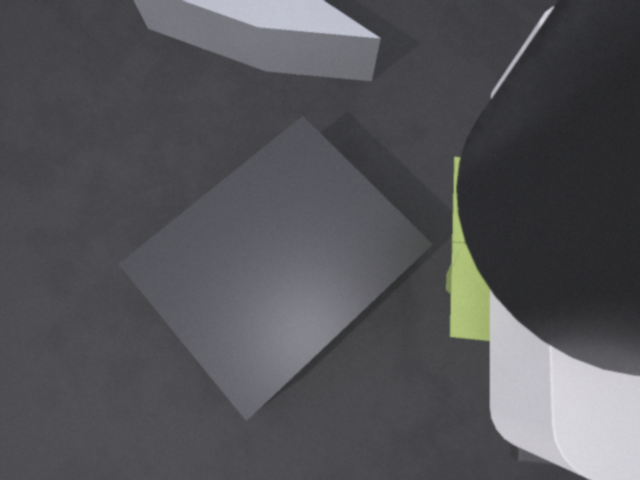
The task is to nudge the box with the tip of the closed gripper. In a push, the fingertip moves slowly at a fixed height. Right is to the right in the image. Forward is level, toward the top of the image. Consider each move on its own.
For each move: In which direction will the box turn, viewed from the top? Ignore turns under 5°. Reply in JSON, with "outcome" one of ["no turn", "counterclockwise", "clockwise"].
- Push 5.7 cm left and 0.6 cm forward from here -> {"outcome": "counterclockwise"}
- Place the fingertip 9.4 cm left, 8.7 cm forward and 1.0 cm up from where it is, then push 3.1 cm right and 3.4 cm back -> {"outcome": "clockwise"}
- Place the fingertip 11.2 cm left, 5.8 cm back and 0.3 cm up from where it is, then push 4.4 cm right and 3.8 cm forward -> {"outcome": "counterclockwise"}
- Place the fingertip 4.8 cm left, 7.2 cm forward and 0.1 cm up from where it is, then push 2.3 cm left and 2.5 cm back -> {"outcome": "counterclockwise"}
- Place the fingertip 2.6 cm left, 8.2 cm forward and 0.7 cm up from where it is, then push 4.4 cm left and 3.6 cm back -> {"outcome": "counterclockwise"}
